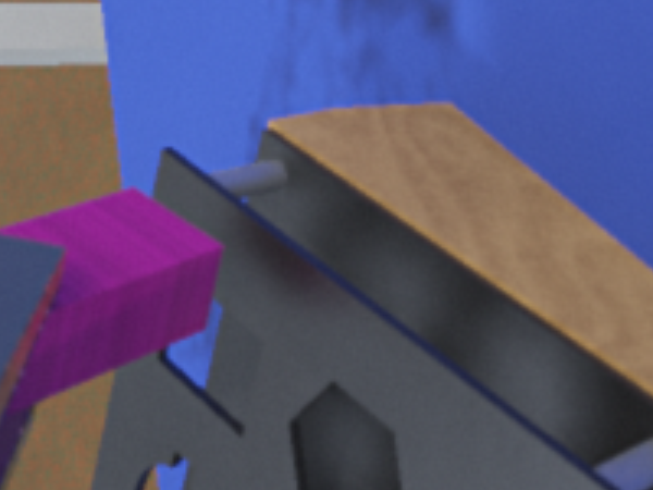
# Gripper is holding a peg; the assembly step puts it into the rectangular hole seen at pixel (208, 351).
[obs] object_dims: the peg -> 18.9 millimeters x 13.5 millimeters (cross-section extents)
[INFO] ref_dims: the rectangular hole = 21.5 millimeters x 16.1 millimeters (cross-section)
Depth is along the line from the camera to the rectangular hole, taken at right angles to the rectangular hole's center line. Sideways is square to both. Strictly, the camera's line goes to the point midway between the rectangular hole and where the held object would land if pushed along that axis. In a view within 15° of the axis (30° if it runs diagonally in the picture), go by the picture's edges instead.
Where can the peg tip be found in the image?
[169, 257]

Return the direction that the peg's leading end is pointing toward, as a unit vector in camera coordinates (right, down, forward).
[0.59, -0.07, 0.81]

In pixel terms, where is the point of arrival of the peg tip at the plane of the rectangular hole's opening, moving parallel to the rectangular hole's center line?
[220, 244]

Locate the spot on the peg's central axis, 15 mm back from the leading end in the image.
[87, 287]

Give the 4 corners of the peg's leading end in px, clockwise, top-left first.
[133, 186], [223, 246], [205, 330], [117, 267]

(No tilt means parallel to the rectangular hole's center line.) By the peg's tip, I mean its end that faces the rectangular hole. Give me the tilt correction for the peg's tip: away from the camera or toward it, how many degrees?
Toward the camera, 4.9°

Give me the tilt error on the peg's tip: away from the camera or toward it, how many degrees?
Away from the camera, 4.9°

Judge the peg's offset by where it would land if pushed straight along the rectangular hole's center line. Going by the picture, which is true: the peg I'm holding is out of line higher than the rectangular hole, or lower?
higher

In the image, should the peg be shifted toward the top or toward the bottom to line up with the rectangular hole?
Toward the bottom

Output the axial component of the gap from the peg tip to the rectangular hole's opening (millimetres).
9.4 mm

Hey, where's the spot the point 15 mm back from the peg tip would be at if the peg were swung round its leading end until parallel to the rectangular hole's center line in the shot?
[79, 280]

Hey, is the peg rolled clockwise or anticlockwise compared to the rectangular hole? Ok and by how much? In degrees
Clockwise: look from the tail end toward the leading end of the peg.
0.0°

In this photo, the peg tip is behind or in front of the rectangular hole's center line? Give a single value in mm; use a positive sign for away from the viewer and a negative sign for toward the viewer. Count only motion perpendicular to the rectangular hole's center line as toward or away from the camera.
-8.9

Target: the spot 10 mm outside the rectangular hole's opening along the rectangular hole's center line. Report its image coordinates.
[153, 368]

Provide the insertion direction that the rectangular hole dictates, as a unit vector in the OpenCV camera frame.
[0.67, -0.02, 0.74]

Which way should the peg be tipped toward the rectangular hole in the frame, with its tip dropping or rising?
dropping

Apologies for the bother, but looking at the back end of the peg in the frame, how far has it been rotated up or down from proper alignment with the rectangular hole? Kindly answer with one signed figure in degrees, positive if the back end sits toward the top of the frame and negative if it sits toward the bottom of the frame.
-4.8°
